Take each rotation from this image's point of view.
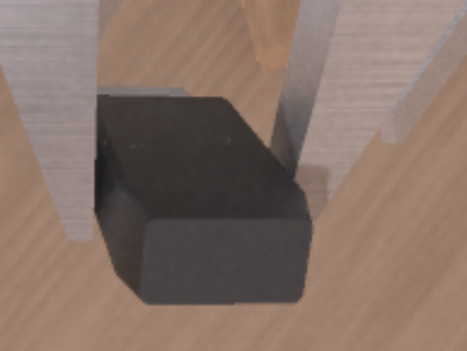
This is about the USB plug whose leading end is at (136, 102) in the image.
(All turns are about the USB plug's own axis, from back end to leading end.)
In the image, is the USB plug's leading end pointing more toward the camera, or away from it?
away
